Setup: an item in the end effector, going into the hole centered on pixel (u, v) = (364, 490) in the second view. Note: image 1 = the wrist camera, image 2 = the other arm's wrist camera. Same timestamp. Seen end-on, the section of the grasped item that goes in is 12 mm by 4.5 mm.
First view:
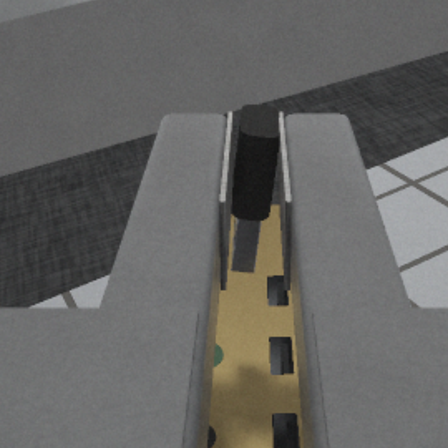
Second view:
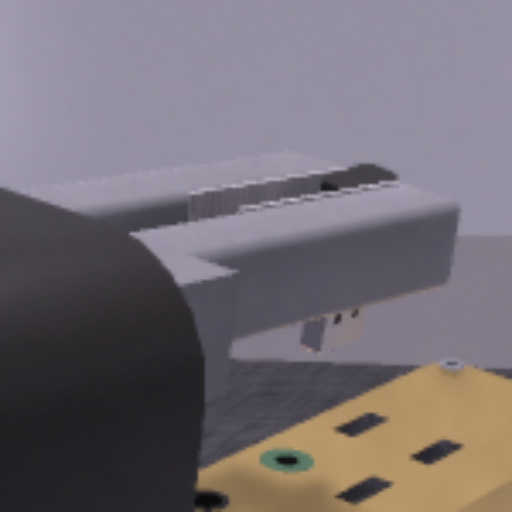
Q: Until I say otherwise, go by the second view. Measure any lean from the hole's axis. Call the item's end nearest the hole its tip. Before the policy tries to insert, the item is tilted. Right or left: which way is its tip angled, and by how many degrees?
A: Left, 5 degrees

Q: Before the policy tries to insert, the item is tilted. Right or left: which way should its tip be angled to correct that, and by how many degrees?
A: Right, 5 degrees

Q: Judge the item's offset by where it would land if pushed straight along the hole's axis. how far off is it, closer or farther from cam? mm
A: farther, 2 mm

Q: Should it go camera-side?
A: Yes.

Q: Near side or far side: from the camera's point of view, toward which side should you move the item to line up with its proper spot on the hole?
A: Near side

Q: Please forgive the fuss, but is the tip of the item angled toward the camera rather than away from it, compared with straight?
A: No

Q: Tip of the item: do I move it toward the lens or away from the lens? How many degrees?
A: Toward the lens, 4°

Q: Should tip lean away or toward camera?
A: toward

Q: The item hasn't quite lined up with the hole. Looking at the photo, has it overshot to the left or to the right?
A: It has overshot to the left.

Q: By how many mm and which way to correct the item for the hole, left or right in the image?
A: 8 mm right
